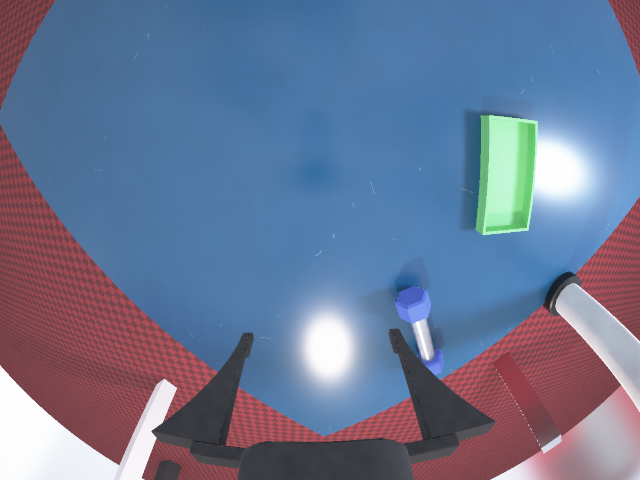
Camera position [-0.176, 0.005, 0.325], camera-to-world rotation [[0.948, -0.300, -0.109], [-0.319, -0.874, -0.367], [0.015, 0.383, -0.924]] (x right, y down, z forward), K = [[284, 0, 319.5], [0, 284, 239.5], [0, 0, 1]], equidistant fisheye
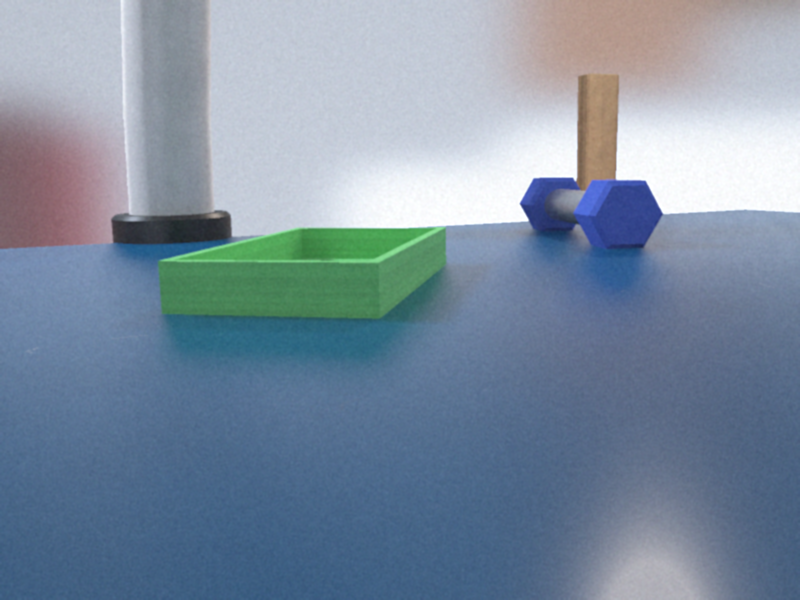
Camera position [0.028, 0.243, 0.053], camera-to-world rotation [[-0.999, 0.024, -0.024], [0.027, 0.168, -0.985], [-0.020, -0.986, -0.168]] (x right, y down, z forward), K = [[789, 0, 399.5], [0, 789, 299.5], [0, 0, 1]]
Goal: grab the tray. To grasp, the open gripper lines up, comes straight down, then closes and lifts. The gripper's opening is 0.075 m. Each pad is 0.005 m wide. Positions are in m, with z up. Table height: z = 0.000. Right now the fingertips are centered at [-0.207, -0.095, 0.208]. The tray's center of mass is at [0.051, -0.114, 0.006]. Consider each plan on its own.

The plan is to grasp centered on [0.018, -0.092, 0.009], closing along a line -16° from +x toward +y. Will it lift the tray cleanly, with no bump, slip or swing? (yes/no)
yes

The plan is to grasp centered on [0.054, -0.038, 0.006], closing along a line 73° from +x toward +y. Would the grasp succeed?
Yes

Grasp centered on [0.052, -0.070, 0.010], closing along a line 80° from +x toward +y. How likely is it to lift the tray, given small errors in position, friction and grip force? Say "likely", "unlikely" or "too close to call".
likely

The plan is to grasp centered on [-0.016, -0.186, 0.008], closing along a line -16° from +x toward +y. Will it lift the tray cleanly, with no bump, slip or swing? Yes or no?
No

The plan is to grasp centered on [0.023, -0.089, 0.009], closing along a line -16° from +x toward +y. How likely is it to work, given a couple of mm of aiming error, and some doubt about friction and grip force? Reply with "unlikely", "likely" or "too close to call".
likely

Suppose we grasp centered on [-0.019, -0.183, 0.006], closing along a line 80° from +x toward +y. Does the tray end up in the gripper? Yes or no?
No
